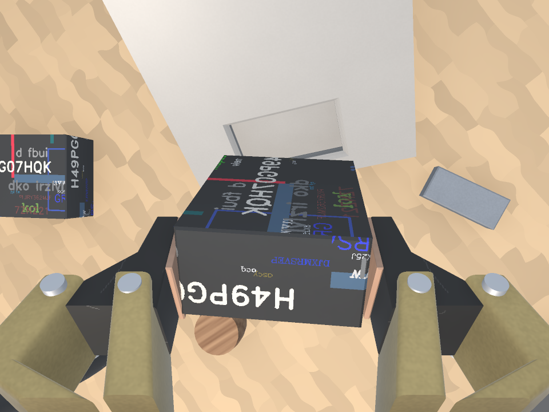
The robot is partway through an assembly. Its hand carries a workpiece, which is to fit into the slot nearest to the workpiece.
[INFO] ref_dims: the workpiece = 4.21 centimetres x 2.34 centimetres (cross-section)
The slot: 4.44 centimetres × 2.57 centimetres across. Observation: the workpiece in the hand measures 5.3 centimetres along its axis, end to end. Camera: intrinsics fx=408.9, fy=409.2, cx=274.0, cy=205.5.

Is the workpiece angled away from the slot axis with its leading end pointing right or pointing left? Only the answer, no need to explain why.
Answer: Right

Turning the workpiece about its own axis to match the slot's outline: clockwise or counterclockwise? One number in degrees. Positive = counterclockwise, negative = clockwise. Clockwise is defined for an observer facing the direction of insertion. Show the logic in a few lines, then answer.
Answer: Across its leading end, its midline runs from (227, 187) to (348, 193)
Matched to the slot, that would run from (229, 201) to (347, 178)
So it's rolled about 15° clockwise
Final answer: 15

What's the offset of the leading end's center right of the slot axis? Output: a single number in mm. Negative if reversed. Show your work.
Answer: Leading end at (287, 190), slot at (287, 140)
Gap along the axis ≈ 41.7 mm
Pushed straight in, it lands at (283, 122)
Its miss has a component of 3.2 px left
Scale that way ≈ 2.39 px/mm
Offset = 3.2 / 2.39 = 1.3 mm
Final answer: -1.3

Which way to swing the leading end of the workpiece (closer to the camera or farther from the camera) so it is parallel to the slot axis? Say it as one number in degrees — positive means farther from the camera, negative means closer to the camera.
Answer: -21

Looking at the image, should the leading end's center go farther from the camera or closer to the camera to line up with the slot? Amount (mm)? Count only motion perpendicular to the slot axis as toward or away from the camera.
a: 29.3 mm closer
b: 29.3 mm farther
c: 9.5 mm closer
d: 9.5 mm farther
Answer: d

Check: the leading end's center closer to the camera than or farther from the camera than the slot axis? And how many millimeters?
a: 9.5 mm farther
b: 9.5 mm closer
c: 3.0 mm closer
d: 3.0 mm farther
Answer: b

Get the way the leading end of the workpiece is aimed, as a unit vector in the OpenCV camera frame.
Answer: [0.10, -0.41, 0.91]

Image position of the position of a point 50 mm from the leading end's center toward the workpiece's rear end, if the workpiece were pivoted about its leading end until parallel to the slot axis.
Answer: (293, 324)

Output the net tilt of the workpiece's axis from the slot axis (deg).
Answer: 21°

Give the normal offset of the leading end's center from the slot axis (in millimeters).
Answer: 9.6 mm
